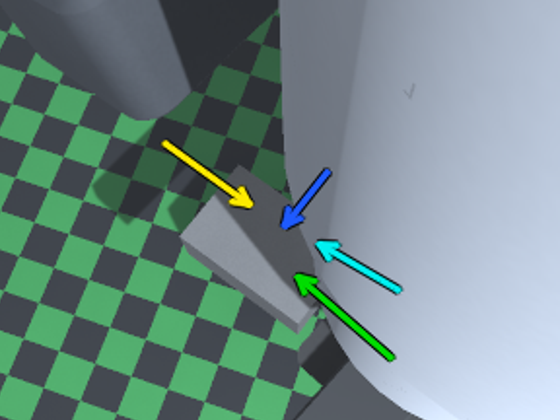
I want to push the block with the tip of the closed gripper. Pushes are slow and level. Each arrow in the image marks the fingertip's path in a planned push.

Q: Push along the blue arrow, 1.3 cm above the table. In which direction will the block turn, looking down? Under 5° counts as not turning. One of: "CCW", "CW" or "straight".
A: straight
